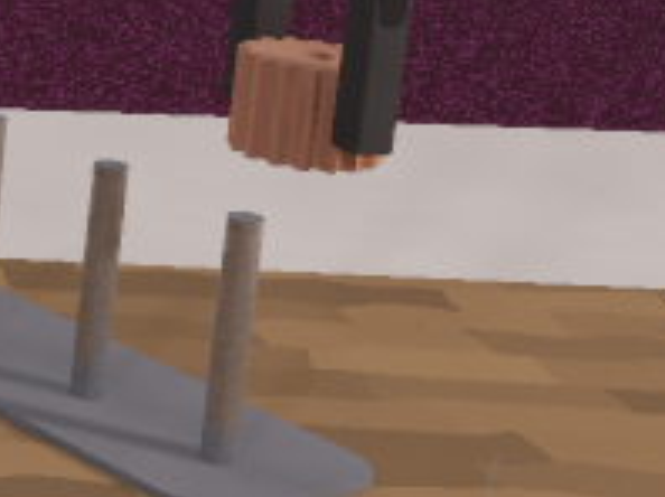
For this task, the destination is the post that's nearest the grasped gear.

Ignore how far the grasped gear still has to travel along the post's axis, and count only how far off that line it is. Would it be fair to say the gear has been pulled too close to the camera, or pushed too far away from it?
pushed
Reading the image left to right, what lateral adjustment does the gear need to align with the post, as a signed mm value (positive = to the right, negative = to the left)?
-8.5 mm
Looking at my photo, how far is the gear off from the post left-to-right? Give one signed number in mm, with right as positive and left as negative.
+8.5 mm
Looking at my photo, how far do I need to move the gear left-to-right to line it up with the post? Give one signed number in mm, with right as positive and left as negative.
-8.5 mm
